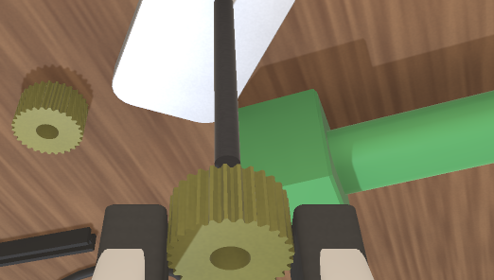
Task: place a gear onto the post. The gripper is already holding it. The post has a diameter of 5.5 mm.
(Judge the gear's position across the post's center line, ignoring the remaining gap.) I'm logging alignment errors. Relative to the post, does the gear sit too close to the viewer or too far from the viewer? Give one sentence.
It sits too close to the viewer.

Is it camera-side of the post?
Yes.

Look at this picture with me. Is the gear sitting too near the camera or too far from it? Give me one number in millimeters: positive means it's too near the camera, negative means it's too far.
+1 mm

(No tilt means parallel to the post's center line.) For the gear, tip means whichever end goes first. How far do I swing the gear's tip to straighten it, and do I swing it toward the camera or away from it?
3°, toward the camera
